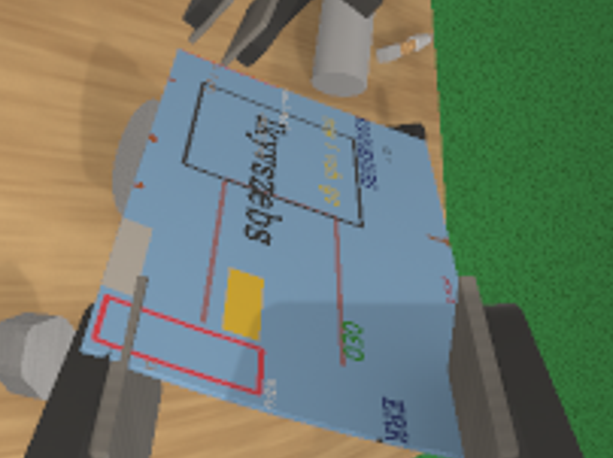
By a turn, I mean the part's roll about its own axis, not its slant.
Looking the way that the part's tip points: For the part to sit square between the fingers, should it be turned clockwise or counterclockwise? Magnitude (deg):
Counterclockwise, 23°
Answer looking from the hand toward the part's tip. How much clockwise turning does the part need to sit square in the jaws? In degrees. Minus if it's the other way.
-23
